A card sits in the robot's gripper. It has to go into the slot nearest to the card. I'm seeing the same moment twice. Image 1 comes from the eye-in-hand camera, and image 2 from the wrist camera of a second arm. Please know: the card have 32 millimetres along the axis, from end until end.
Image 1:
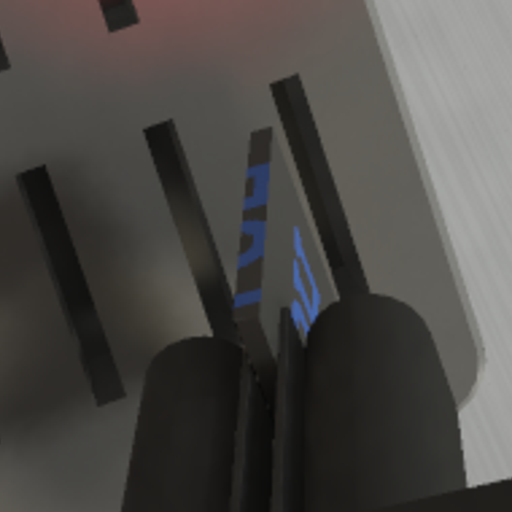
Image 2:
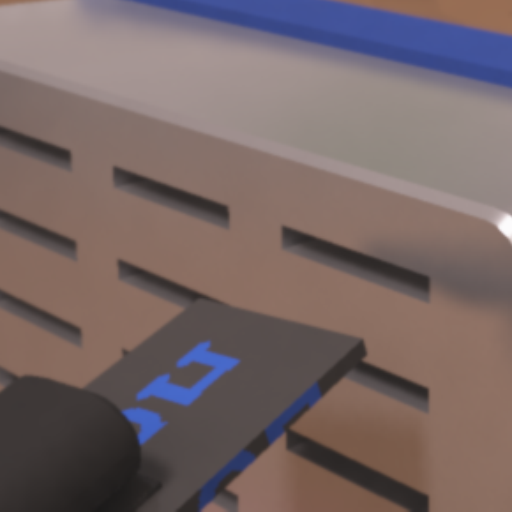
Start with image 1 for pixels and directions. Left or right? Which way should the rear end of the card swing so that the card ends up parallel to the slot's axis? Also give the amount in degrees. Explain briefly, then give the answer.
Leading end at (303, 240)
10 mm back along its center line: (301, 297)
If it were straight, that would be at (327, 273)
The difference has a component of 24.4 px left
At about 11.26 px/mm, that's 24.4 / 11.26 = 2.2 mm
Its rear end leans asin(2.2 / 10) = 13° that way, so its leading end points right
=> Right, 13°
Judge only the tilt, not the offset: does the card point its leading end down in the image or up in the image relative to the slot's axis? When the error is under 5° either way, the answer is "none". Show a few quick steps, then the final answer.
Leading end at (303, 240)
10 mm back along its center line: (301, 297)
If it were straight, that would be at (327, 273)
The difference has a component of 24.1 px down in the image
At about 11.17 px/mm, that's 24.1 / 11.17 = 2.2 mm
Its rear end leans asin(2.2 / 10) = 13° that way, so its leading end points up in the image
=> Up
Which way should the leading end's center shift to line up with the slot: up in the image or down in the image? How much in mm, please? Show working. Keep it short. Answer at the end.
Leading end at (303, 240), slot at (322, 195)
Gap along the axis ≈ 10.1 mm
Pushed straight in, it lands at (281, 211)
Its miss has a component of 14.2 px down in the image
Scale that way ≈ 9.86 px/mm
Offset = 14.2 / 9.86 = 1.4 mm
=> Up, 1.4 mm
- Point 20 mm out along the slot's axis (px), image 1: (373, 255)
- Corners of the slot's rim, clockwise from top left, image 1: (268, 83), (298, 73), (374, 304), (345, 315)
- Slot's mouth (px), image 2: (352, 262)
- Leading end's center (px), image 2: (281, 324)
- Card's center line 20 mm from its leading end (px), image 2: (143, 441)
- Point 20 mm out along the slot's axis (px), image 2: (202, 313)
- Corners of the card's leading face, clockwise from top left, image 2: (200, 296), (364, 337), (368, 353), (205, 312)
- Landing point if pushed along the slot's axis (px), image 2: (352, 298)
